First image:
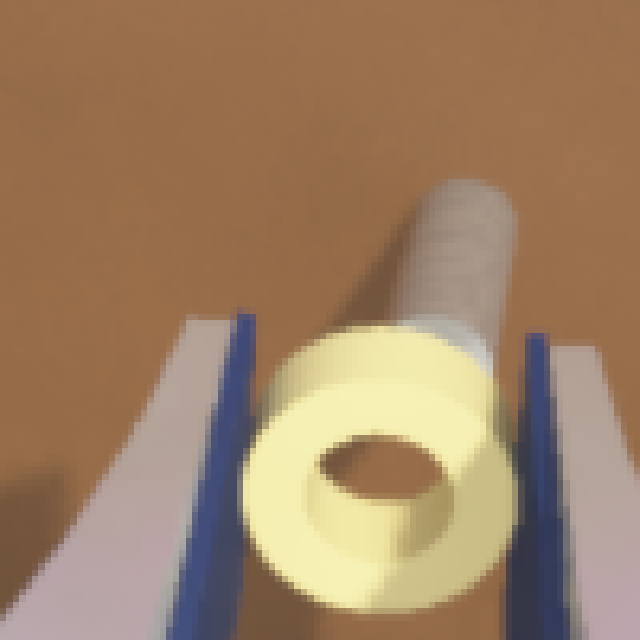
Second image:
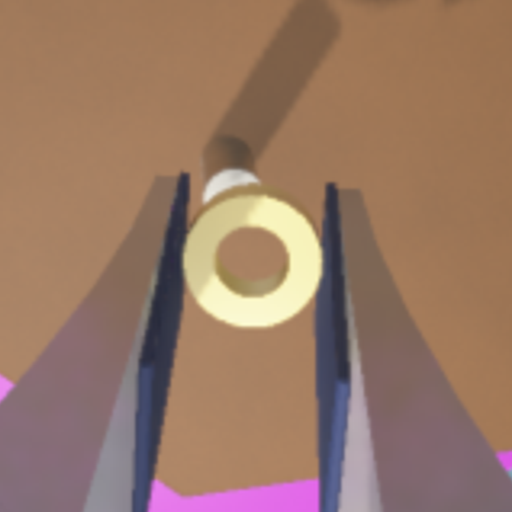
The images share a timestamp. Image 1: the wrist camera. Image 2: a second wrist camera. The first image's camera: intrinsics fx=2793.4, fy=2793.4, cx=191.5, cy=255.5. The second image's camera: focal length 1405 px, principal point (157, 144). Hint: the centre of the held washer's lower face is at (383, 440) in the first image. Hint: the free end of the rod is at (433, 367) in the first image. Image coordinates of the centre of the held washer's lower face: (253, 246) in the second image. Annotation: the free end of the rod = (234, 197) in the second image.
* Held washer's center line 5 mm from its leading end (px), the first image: (379, 489)
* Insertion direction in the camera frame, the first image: [0.18, -0.45, 0.88]
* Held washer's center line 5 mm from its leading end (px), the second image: (252, 259)
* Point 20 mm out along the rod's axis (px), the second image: (244, 247)
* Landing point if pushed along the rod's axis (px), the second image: (246, 215)
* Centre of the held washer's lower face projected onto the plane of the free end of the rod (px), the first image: (409, 333)

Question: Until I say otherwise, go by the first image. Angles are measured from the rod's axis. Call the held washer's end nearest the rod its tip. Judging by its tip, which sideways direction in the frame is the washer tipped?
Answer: Left

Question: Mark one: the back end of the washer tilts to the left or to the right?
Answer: right

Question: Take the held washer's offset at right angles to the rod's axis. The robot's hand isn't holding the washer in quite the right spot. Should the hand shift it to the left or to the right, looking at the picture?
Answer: It should shift it to the right.

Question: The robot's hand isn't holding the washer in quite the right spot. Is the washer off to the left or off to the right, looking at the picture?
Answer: It's off to the left.

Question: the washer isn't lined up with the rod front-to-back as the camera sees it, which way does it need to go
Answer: back, away from the camera

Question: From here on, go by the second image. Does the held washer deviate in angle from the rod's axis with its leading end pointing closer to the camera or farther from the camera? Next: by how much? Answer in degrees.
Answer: Farther, 1 degree
